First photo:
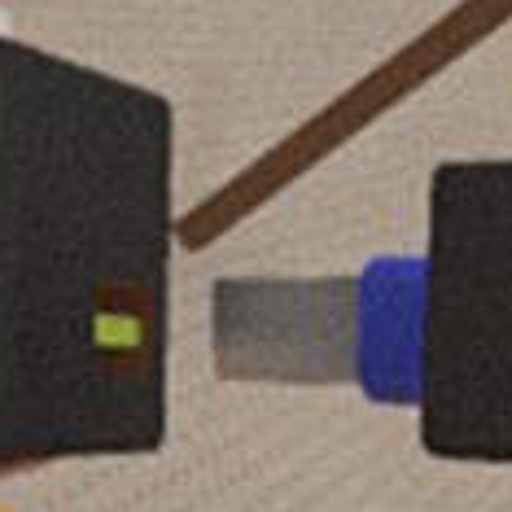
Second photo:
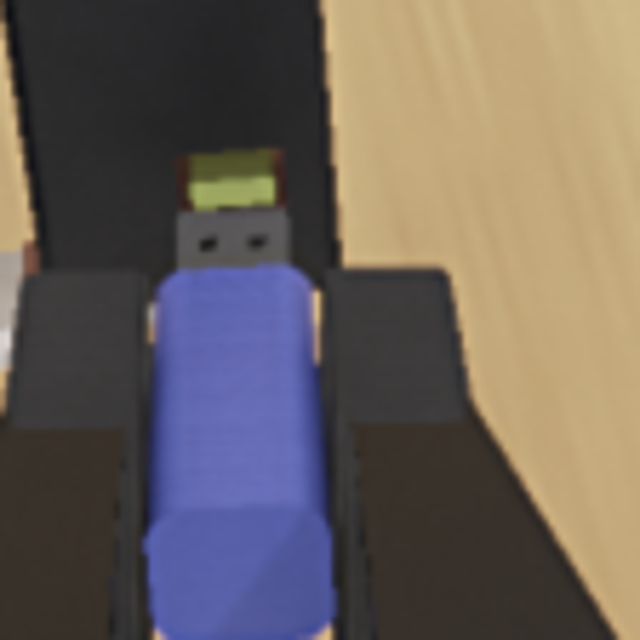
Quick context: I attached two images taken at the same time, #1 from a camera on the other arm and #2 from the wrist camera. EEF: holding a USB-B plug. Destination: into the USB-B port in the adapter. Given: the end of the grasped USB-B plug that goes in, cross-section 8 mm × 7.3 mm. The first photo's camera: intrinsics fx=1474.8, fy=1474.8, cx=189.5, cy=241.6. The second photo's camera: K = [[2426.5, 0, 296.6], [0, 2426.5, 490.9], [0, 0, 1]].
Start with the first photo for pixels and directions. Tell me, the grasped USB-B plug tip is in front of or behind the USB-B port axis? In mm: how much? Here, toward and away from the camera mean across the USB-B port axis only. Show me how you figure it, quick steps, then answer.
The first photo: tip at (234, 332), USB-B port at (125, 331)
The second photo: tip at (235, 252), USB-B port at (233, 197)
Let g be the gap along the axis, d the offset away from the first photo's camera, and s the offset downward in the first photo
s ≈ 0.1 mm
In the first photo it looks 8.2 mm out along the axis: 0.86 g + 0.51 d = 8.2
In the second photo it looks 0.1 mm across the axis (right is positive): 0.99 d + 0.12 s = 0.1
Solving: g = 9.5 mm, d = 0.1 mm
Answer: Behind, 0.1 mm
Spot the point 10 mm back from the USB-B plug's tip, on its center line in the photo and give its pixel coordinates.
(359, 333)
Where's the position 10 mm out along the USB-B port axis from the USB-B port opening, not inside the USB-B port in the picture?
(240, 331)
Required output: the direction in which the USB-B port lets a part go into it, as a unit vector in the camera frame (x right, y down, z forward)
[-0.88, 0.03, 0.48]
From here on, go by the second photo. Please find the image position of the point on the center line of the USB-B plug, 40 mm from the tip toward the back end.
(240, 548)
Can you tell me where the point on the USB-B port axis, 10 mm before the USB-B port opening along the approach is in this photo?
(233, 255)
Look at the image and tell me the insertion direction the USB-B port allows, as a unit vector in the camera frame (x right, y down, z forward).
[-0.03, -0.53, 0.85]
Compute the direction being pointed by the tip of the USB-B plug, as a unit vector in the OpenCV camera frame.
[-0.03, -0.53, 0.85]
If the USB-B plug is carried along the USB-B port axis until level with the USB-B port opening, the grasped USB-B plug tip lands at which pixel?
(234, 198)
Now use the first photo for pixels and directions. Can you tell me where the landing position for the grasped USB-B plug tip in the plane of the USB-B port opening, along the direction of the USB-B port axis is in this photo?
(125, 332)
